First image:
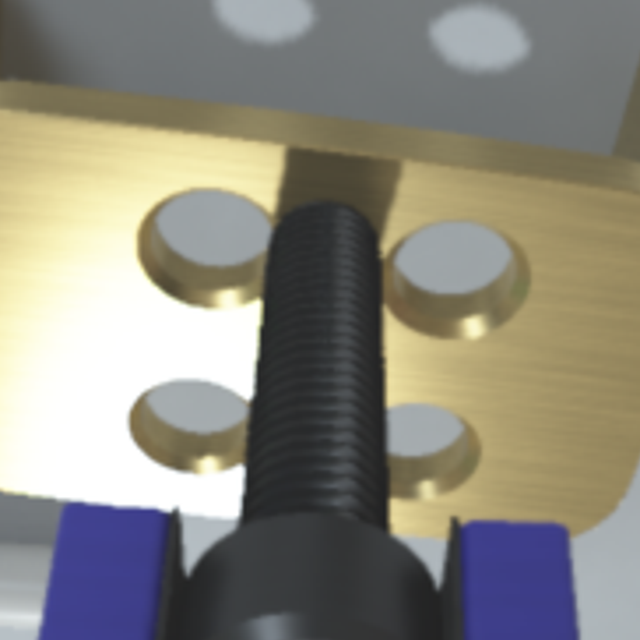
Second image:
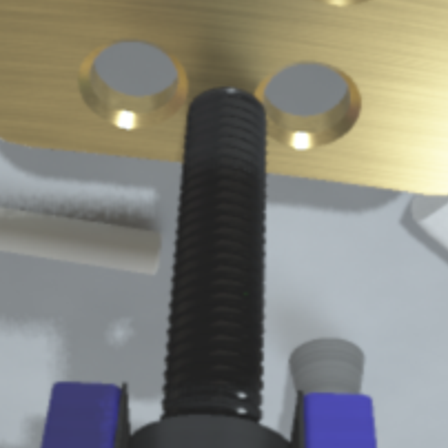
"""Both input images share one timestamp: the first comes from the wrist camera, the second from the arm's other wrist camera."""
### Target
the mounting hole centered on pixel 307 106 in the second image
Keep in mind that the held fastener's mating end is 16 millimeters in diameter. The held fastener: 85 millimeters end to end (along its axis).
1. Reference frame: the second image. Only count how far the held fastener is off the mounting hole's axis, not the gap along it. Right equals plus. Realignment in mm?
15.7 mm

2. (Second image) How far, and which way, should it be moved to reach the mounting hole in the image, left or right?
15.7 mm right

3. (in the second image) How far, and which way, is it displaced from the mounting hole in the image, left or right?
15.7 mm left

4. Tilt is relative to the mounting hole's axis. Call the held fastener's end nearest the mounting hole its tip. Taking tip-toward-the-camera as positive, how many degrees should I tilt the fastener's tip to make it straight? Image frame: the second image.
-7 degrees

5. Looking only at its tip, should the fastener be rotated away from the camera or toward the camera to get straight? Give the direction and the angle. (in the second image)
Away from the camera, 7°

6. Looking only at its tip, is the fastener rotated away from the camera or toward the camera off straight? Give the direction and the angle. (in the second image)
Toward the camera, 7°

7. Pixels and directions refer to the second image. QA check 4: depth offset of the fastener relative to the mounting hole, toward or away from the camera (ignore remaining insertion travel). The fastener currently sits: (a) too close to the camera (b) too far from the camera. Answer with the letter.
b
